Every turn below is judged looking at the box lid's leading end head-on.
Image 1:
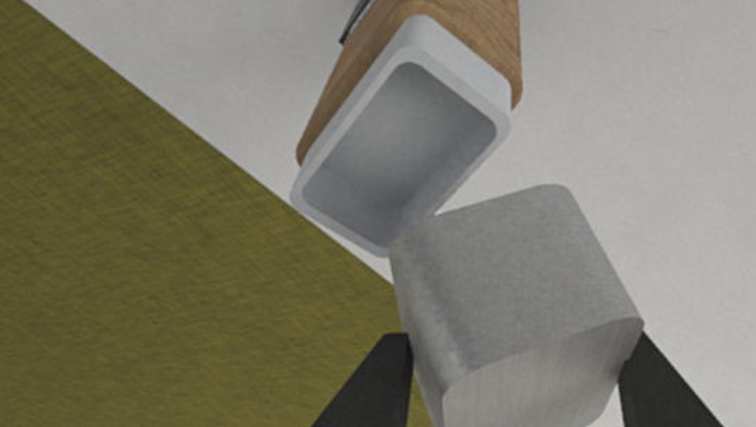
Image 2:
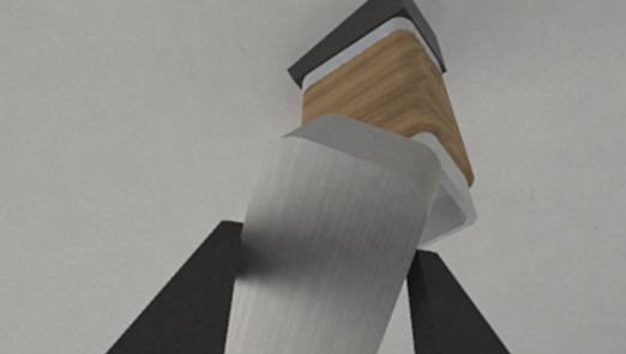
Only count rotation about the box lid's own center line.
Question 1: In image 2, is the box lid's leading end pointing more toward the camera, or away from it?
away

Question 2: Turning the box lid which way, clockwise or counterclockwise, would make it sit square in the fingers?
clockwise

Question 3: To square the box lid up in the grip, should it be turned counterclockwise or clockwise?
clockwise
